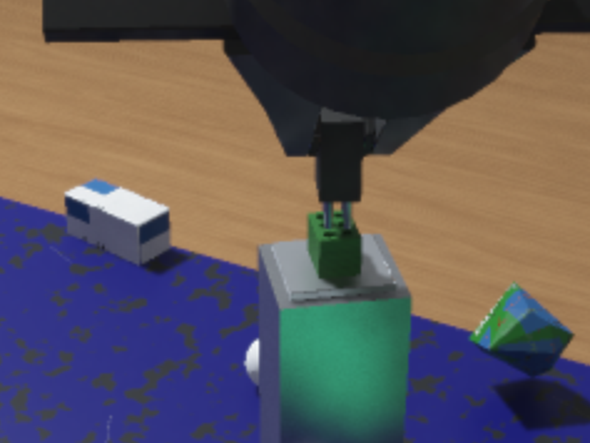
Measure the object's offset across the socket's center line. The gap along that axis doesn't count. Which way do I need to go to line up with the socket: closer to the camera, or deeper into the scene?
Deeper into the scene.
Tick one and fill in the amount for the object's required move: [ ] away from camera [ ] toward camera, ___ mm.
Away from camera, 2.9 mm
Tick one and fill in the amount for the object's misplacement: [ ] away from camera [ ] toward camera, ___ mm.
Toward camera, 2.9 mm
